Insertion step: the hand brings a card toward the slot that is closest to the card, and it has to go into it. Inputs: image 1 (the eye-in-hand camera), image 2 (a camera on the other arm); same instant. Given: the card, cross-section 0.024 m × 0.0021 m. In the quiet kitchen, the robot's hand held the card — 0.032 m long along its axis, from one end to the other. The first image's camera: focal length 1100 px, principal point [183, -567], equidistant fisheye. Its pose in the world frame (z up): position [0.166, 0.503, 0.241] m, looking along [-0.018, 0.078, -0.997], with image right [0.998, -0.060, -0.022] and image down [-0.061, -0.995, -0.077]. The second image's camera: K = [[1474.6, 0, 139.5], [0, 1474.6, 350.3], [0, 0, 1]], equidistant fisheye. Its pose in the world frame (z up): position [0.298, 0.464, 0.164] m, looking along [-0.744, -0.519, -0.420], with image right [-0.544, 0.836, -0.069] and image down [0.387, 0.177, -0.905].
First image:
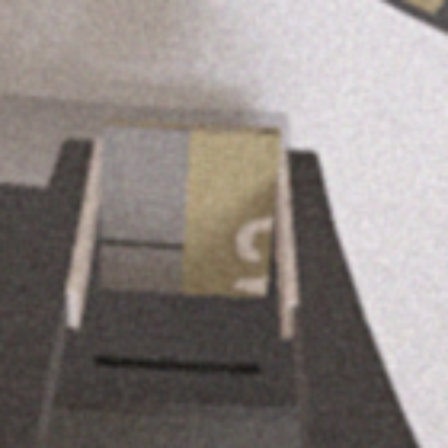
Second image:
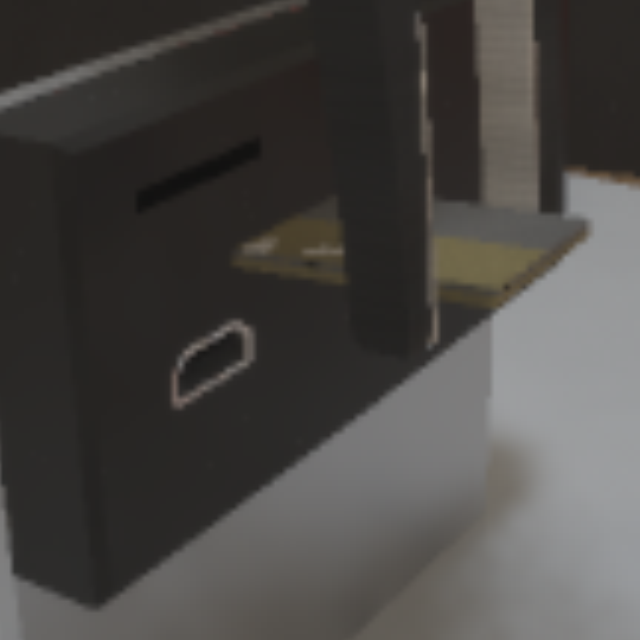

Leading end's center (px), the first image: [182, 289]
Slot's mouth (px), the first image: [177, 366]
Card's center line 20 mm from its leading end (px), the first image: [188, 193]
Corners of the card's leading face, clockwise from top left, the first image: [101, 280], [264, 287], [264, 296], [100, 288]
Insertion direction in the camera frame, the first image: [-0.05, 1.00, -0.08]
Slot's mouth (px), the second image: [202, 173]
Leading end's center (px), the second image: [293, 225]
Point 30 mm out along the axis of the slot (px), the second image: [421, 215]
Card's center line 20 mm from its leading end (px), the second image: [446, 246]
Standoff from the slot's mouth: 13.0 mm
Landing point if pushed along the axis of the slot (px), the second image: [204, 207]
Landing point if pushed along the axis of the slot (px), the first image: [178, 348]
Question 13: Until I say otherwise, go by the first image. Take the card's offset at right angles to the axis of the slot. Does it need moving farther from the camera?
No.
